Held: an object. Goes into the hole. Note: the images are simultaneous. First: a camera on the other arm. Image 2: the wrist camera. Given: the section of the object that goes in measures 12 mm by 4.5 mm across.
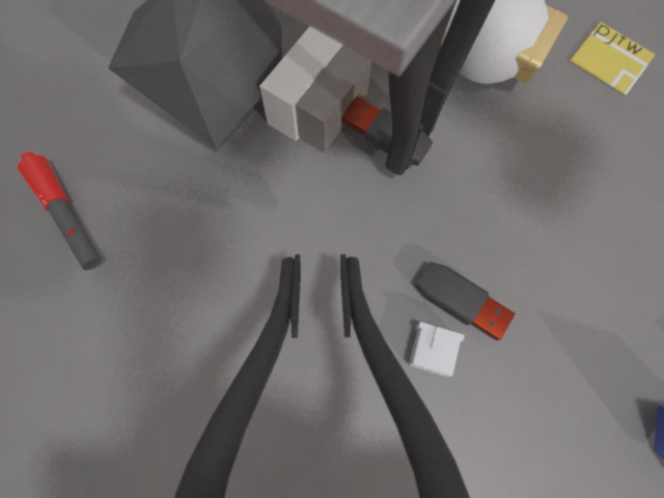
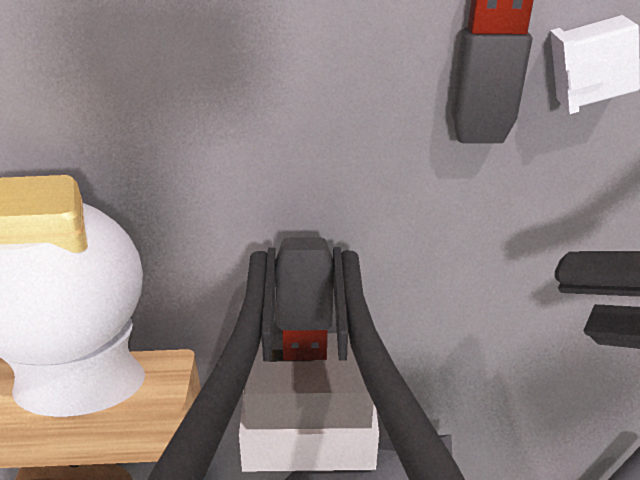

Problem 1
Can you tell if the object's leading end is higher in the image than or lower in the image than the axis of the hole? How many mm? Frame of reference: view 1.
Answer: lower, 3.3 mm

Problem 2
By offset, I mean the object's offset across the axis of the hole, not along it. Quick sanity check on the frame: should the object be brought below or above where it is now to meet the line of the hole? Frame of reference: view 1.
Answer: Above

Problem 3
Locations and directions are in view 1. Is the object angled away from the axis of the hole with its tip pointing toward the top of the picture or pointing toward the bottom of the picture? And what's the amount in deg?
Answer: 0°

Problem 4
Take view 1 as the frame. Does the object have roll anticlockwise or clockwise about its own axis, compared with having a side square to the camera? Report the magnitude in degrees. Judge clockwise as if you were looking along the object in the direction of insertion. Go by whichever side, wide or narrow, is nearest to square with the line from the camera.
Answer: clockwise, 30°

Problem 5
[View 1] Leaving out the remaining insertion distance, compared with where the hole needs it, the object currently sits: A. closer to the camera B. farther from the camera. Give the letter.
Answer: A

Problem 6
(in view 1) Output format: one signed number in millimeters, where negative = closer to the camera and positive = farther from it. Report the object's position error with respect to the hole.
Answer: -2.1
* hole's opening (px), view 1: [353, 102]
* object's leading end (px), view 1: [349, 109]
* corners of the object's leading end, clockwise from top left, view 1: [357, 95], [356, 102], [340, 122], [341, 116]
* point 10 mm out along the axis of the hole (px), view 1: [373, 114]
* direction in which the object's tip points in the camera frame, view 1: [-0.83, -0.53, 0.15]
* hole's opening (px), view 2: [291, 355]
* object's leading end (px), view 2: [305, 355]
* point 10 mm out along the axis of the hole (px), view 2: [290, 327]
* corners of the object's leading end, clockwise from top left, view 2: [283, 349], [326, 349], [327, 360], [283, 361]
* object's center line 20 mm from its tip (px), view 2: [304, 298]
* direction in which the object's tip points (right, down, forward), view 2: [-0.01, 0.84, 0.55]
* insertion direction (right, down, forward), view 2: [-0.01, 0.84, 0.55]
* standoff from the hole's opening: 0.2 mm
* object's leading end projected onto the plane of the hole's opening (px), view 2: [305, 355]
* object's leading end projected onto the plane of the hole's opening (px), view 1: [348, 109]
